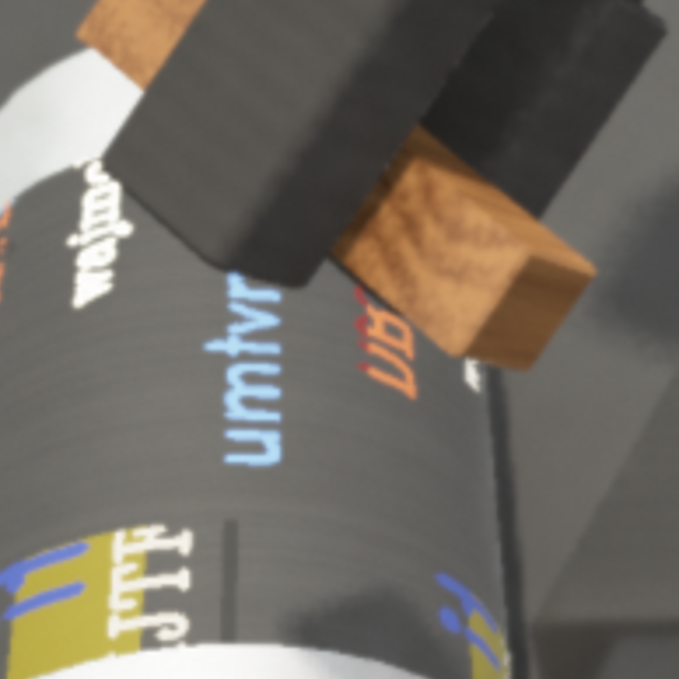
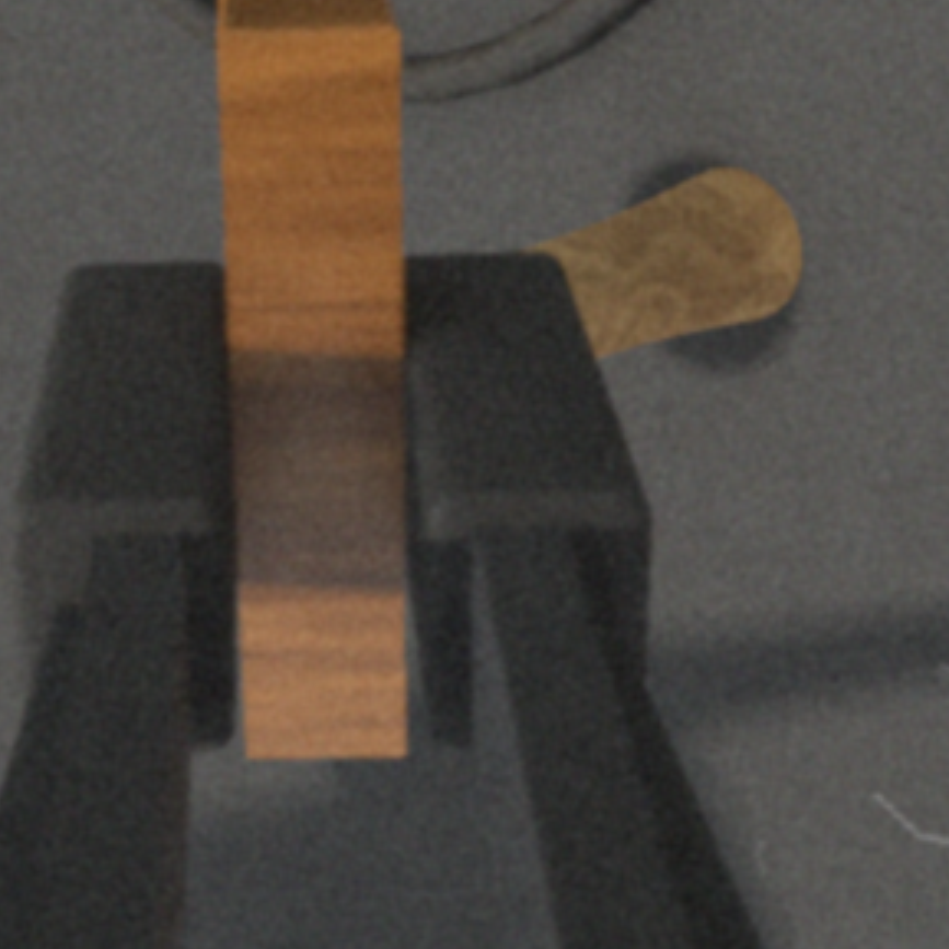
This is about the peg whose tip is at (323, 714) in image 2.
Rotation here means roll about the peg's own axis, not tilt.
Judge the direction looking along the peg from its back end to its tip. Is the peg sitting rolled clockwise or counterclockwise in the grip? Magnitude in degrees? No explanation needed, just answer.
0°
